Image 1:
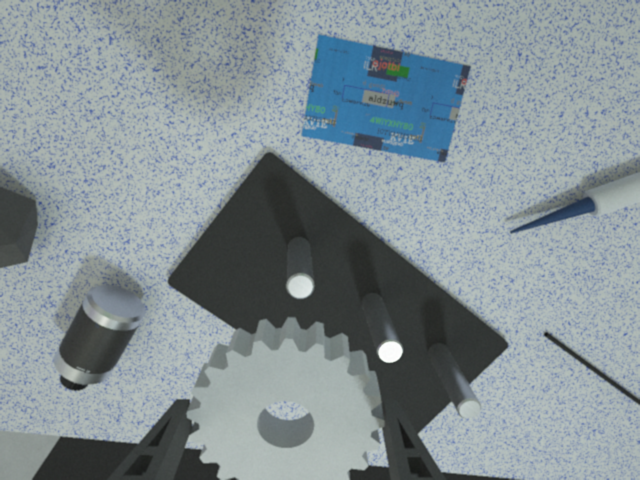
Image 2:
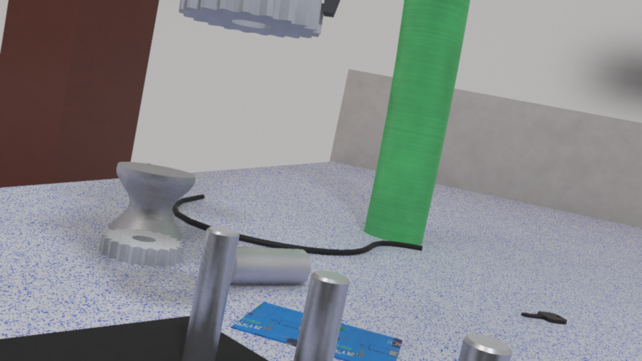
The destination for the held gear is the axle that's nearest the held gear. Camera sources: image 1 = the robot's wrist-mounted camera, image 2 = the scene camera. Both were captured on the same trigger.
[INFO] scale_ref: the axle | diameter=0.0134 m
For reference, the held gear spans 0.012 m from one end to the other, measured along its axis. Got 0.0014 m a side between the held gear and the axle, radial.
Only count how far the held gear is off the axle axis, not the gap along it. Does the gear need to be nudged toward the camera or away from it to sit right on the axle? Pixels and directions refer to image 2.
Toward it

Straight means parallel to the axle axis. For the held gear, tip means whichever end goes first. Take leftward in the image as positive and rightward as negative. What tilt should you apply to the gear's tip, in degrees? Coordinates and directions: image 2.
3°

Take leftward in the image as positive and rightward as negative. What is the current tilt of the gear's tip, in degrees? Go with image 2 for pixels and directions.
-3°

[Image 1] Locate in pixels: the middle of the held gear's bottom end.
(288, 398)

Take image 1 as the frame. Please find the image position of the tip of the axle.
(300, 286)

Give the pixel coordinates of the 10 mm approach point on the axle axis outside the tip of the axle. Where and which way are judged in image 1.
(300, 295)

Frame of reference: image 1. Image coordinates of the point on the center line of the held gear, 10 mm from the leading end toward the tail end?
(286, 421)

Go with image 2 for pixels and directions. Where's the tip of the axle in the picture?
(223, 229)

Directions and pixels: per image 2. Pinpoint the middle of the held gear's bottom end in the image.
(250, 24)

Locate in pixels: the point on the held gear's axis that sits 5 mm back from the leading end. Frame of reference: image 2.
(252, 11)

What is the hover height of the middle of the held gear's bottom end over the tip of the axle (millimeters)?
82.6 mm

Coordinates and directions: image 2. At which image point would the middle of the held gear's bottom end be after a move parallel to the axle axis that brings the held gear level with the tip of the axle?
(211, 227)

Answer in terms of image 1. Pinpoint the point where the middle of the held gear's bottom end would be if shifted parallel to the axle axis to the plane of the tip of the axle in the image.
(290, 286)
